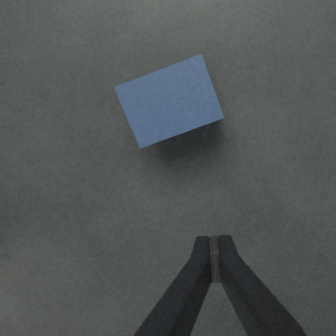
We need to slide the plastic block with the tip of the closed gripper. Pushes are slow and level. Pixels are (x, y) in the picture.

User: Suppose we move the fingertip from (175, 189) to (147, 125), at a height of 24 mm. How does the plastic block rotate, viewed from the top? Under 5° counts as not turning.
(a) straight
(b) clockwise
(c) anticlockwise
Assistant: b
